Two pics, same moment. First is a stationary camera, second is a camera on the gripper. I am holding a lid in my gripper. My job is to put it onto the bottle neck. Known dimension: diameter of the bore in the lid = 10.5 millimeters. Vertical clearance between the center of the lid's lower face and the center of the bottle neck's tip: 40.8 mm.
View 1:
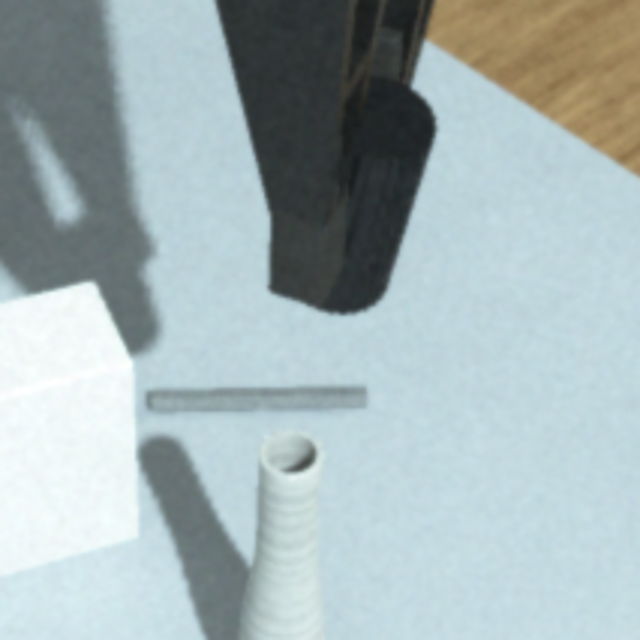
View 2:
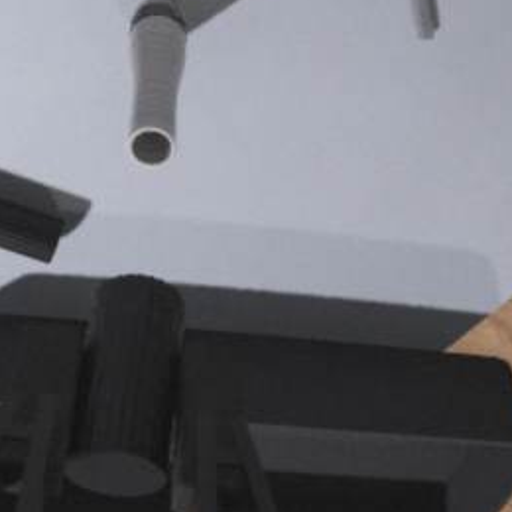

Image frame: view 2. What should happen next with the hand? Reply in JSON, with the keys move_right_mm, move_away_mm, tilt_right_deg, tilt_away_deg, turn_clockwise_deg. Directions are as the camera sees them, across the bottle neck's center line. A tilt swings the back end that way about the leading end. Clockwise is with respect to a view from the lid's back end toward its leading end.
{"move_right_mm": 0.1, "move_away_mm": -5.3, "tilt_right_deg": 3, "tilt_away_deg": -9, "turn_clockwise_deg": 0}
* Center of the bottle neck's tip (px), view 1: (290, 453)
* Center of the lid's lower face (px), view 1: (335, 273)
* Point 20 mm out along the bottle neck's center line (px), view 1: (295, 364)
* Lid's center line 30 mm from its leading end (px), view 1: (377, 124)
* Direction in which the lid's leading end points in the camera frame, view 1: [-0.16, 0.65, 0.74]
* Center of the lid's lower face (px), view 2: (139, 303)
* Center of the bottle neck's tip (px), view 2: (151, 148)
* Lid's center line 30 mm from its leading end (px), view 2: (115, 465)
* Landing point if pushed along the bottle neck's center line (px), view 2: (149, 169)
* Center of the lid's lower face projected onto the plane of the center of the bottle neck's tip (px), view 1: (322, 462)
